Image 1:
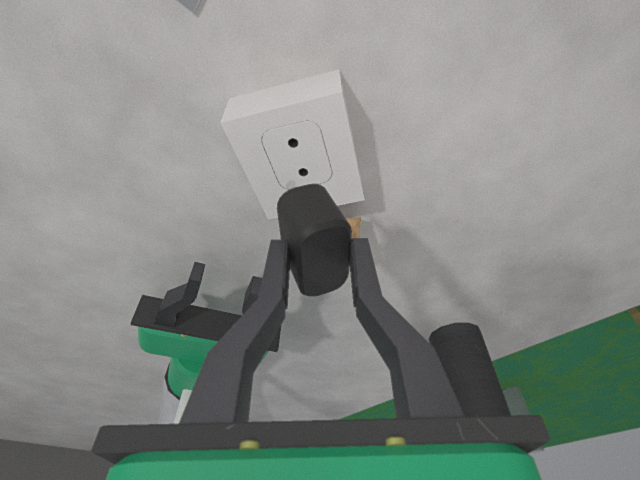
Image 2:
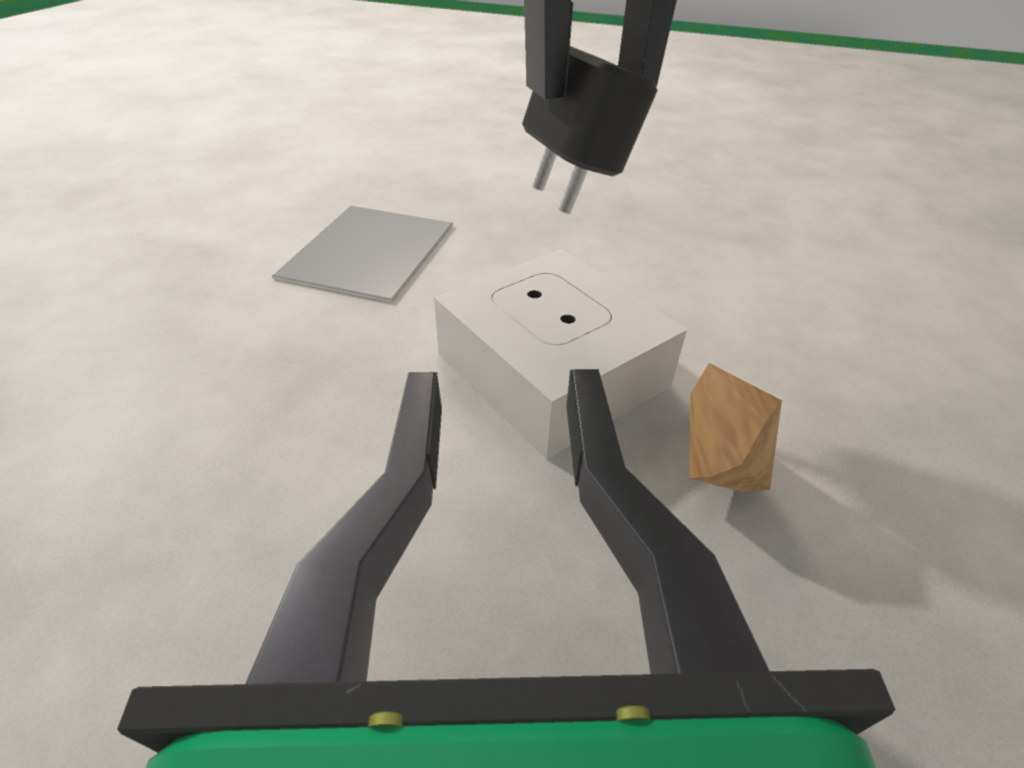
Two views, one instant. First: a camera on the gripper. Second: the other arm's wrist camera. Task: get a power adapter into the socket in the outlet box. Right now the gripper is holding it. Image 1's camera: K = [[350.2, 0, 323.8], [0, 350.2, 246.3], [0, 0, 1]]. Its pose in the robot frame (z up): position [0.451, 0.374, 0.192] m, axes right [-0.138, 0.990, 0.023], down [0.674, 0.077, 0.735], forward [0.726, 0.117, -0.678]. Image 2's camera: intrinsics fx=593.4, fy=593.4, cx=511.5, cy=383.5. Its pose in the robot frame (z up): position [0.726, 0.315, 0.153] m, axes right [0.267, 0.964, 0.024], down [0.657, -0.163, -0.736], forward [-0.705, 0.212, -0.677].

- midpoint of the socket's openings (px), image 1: [298, 158]
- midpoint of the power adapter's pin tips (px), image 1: [292, 201]
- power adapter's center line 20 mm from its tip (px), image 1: [306, 228]
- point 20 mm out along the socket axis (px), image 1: [297, 180]
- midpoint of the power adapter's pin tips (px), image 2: [550, 200]
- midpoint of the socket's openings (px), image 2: [550, 306]
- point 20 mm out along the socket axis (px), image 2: [554, 258]
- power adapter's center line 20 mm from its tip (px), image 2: [573, 137]
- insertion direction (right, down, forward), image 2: [-0.02, 0.74, 0.68]
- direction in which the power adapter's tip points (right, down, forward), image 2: [-0.33, 0.80, 0.51]
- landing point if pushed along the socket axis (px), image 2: [542, 302]
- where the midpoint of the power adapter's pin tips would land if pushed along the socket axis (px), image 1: [295, 153]
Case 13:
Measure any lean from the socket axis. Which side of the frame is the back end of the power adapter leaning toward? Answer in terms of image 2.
Right
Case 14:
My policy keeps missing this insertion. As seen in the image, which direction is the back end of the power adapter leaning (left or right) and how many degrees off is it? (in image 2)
Right, 16.8 degrees
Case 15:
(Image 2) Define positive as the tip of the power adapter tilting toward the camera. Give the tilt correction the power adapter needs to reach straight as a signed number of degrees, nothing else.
-11.7
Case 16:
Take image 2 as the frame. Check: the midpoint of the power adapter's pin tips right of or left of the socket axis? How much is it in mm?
3.0 mm left
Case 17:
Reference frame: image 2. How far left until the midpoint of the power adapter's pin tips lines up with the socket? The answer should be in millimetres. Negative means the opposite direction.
-3.0
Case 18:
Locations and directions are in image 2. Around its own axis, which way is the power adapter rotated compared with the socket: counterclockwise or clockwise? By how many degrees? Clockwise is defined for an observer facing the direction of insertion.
13.6° clockwise
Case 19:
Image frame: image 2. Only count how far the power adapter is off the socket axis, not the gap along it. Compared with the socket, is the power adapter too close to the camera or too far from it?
Too far
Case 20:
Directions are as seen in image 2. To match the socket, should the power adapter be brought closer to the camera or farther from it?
Closer
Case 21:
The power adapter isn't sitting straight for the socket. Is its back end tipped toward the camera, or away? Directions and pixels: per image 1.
Toward
